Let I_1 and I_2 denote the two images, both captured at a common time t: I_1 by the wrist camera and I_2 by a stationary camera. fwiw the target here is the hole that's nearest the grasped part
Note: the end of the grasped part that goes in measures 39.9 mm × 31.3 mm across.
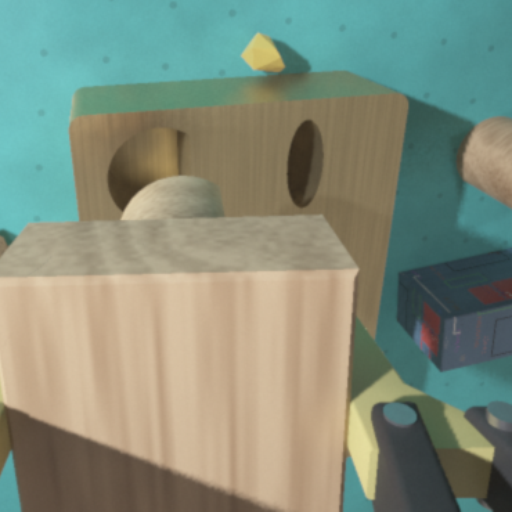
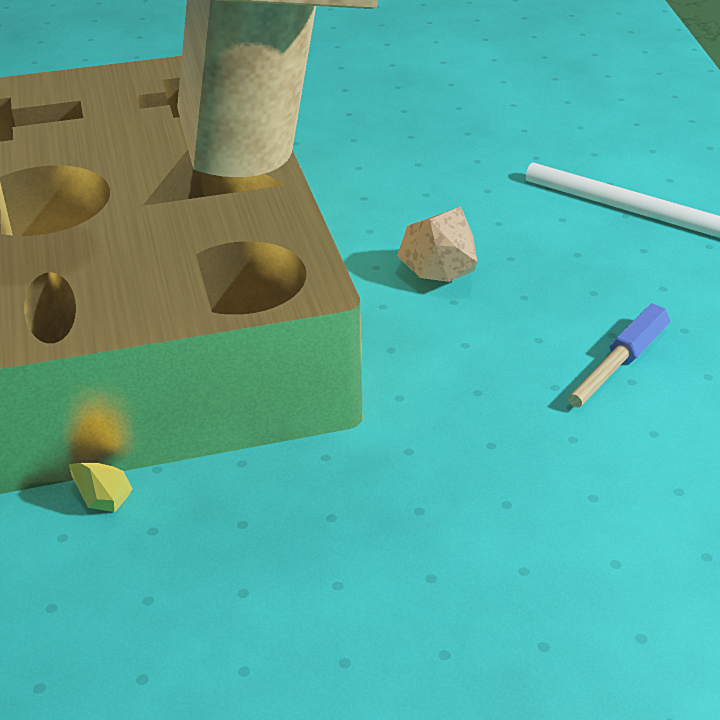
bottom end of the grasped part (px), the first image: (183, 237)
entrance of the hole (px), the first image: (160, 178)
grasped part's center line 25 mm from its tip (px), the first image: (182, 275)
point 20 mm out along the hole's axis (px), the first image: (167, 199)
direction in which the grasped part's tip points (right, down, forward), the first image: [0.02, -0.29, 0.96]
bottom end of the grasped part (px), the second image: (224, 137)
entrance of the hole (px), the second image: (241, 276)
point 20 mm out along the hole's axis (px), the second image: (236, 221)
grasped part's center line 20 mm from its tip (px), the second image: (231, 76)
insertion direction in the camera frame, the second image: [0.02, 0.79, 0.62]
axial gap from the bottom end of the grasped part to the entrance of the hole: 48.5 mm
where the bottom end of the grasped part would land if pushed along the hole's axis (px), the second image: (237, 276)
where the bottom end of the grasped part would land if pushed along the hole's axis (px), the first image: (163, 178)

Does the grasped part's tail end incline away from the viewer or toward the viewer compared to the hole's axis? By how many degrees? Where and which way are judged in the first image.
9° toward

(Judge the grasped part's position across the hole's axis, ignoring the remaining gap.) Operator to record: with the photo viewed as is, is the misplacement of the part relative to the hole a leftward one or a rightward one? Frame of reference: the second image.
Leftward

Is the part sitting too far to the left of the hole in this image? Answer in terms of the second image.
Yes
